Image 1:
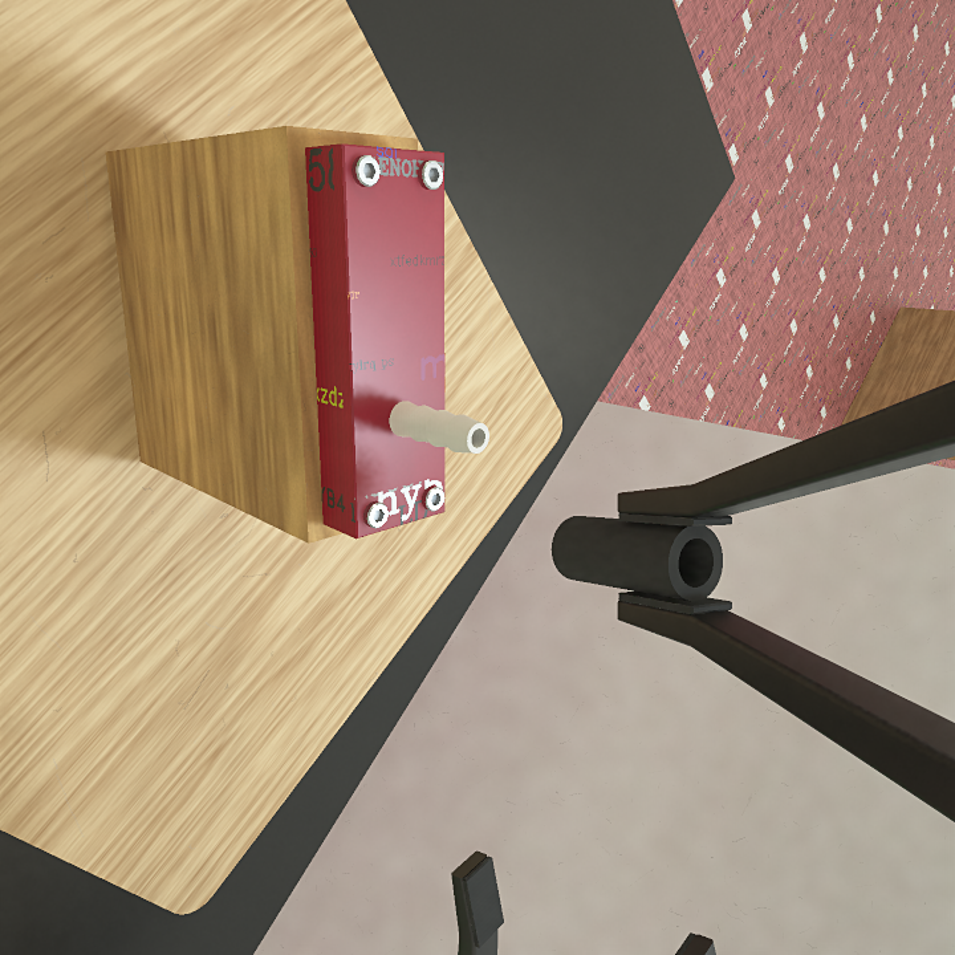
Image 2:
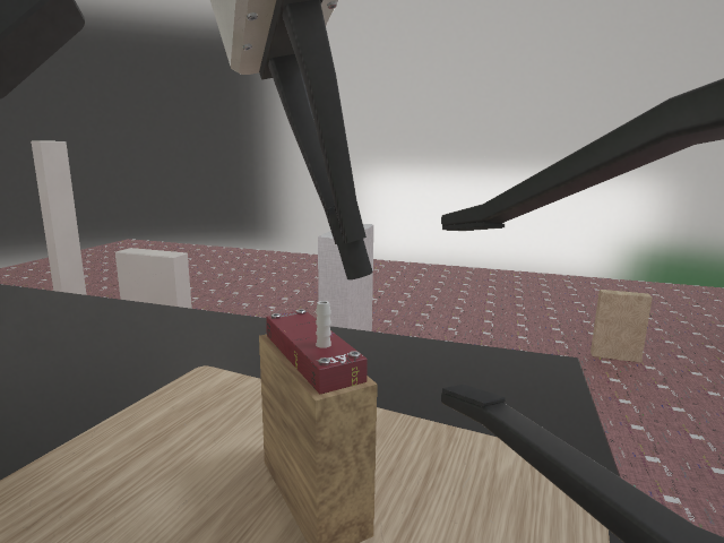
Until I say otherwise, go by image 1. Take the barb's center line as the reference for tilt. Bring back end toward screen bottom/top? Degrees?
Toward screen bottom, 9°
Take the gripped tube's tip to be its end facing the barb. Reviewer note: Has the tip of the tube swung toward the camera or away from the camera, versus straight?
The tip has swung 16° away from the camera.
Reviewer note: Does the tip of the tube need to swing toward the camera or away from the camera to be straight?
The tip needs to swing 16° toward the camera.
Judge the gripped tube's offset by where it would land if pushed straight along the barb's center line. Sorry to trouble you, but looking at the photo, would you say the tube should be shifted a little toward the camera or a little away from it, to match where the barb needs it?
toward
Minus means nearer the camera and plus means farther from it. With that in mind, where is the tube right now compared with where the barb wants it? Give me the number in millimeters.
+20.3 mm
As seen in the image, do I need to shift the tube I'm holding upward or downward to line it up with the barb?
upward
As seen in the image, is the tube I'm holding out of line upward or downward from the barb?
downward
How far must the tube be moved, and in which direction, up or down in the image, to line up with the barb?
17.5 mm up
